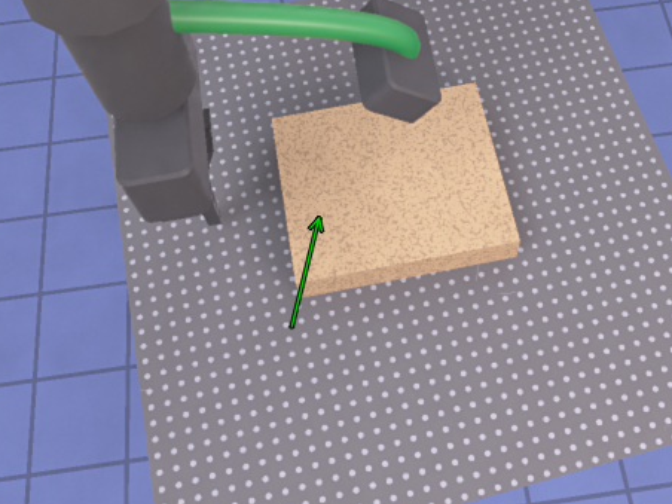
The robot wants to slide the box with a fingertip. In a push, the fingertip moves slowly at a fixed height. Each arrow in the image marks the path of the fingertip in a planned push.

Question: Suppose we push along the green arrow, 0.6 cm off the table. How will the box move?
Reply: It slides, and turns clockwise by about 25° (seen from above).

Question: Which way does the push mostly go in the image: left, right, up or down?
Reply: up
